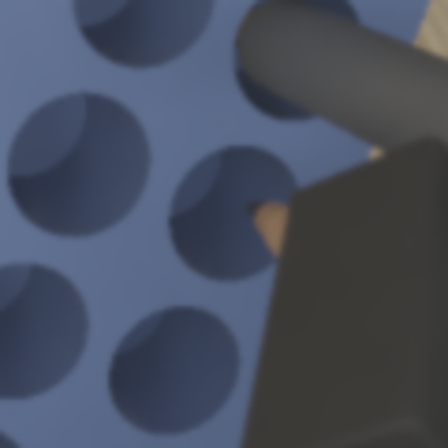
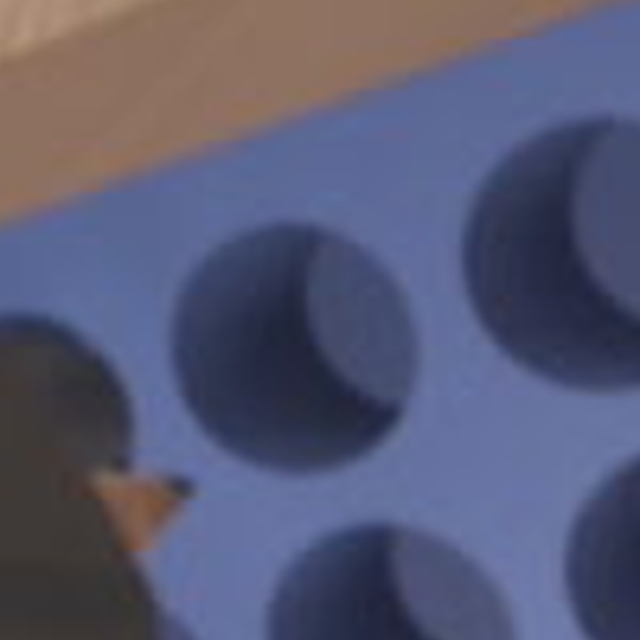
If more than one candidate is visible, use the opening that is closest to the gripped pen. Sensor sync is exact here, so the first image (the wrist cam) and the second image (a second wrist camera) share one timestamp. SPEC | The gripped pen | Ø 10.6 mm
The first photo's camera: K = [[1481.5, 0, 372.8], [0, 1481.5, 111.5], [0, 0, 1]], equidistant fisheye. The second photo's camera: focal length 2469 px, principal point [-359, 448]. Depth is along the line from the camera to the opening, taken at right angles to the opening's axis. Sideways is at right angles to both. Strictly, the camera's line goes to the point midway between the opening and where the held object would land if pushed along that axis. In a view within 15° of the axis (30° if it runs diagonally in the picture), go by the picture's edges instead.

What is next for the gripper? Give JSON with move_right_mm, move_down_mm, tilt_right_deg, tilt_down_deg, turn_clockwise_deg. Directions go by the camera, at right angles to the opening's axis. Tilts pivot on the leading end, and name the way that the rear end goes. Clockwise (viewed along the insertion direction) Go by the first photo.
{"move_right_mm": 3.4, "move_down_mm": 5.3, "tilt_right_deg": -1, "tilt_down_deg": 1, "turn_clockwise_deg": 0}
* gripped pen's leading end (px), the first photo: [250, 206]
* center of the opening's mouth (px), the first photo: [236, 214]
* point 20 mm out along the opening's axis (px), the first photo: [312, 272]
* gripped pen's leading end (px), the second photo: [187, 484]
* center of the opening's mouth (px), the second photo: [290, 349]
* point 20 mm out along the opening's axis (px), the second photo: [158, 404]
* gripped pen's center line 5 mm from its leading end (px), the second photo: [149, 501]
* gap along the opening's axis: 13 mm
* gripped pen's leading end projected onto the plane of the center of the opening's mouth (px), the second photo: [267, 445]
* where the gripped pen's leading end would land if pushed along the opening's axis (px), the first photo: [205, 172]
